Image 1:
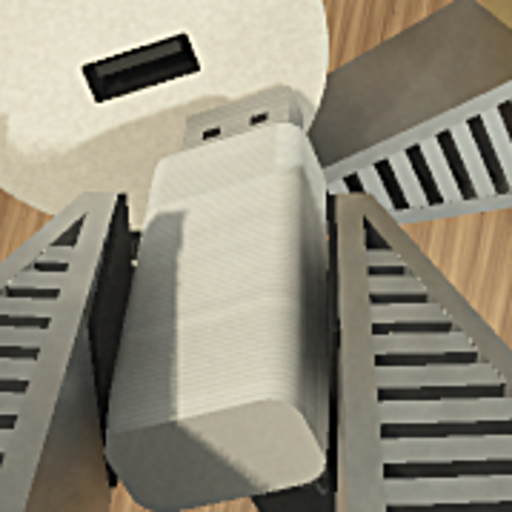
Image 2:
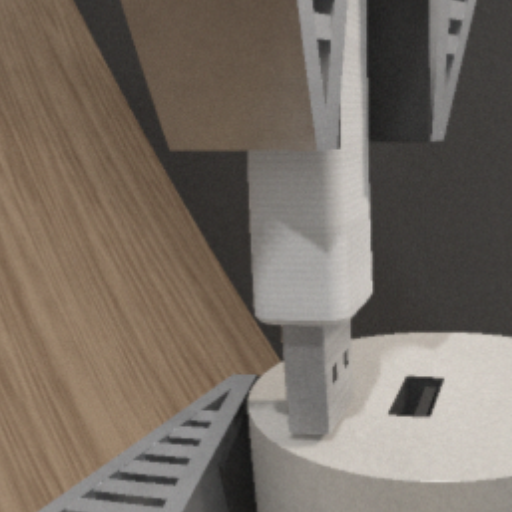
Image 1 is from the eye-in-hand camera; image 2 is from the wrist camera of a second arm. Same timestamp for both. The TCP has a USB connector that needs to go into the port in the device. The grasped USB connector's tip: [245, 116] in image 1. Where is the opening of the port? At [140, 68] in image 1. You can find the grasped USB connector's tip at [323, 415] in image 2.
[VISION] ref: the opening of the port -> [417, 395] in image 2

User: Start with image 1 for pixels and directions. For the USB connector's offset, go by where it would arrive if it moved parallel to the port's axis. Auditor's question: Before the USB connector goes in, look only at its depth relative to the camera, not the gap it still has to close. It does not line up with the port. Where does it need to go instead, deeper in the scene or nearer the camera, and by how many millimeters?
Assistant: Nearer the camera, 4.4 mm
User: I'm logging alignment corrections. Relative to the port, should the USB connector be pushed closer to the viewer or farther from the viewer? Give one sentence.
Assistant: It should be pushed closer to the viewer.
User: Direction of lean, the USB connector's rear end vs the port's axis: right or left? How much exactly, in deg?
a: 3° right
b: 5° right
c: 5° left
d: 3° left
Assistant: d
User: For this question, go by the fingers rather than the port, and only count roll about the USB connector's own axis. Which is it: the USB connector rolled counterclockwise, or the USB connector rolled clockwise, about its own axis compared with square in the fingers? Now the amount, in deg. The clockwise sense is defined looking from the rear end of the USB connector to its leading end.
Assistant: 20° counterclockwise
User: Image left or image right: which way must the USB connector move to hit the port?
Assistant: Image left
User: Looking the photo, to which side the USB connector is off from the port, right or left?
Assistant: Right
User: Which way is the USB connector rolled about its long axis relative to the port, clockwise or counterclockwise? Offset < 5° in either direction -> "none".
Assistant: none
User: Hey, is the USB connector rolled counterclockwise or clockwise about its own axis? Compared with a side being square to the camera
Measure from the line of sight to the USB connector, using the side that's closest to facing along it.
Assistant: counterclockwise
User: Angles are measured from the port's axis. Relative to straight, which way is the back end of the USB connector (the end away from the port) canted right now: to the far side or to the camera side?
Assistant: Far side
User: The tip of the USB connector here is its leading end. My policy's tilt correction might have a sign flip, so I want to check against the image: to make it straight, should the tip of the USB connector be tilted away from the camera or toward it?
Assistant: The tip should be tilted away from the camera.
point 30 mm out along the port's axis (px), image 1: [115, 213]
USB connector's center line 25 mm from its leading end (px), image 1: [233, 252]
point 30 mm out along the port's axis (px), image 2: [416, 137]
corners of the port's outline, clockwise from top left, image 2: [406, 375], [445, 377], [430, 418], [386, 415]
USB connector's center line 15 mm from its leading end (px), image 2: [315, 280]
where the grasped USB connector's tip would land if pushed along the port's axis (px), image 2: [323, 420]
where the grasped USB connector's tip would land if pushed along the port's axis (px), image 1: [245, 114]
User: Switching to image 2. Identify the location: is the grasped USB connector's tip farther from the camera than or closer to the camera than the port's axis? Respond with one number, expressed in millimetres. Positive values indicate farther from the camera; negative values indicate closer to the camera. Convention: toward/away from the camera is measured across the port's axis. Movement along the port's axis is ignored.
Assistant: -6.6
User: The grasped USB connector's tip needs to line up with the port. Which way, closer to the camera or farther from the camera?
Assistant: farther
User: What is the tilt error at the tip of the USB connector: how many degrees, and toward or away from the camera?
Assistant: 4° toward the camera
